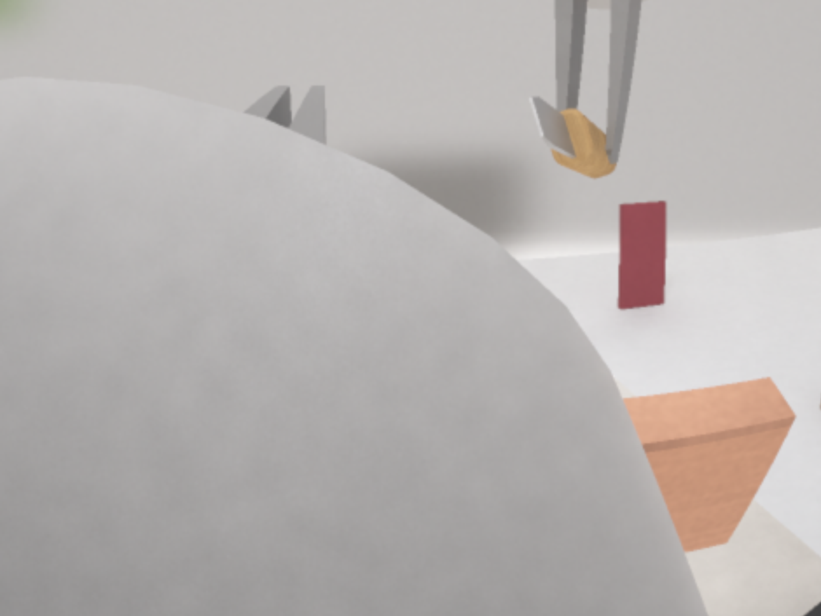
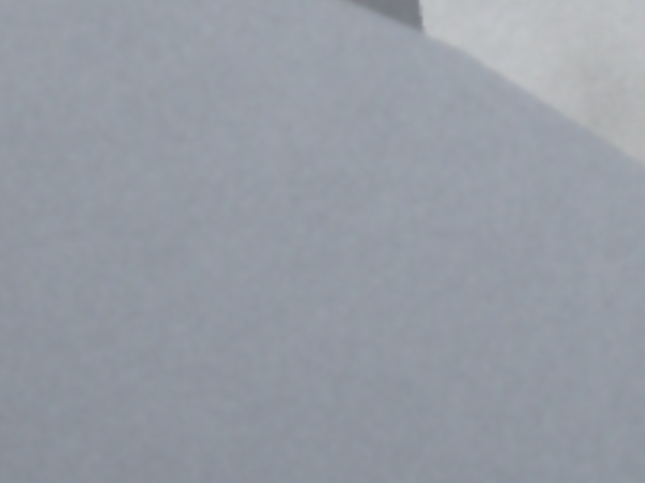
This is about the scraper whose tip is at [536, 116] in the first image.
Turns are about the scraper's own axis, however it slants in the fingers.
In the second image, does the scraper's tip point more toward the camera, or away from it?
Away
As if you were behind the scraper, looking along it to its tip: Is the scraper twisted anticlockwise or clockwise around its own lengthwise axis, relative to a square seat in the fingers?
Clockwise
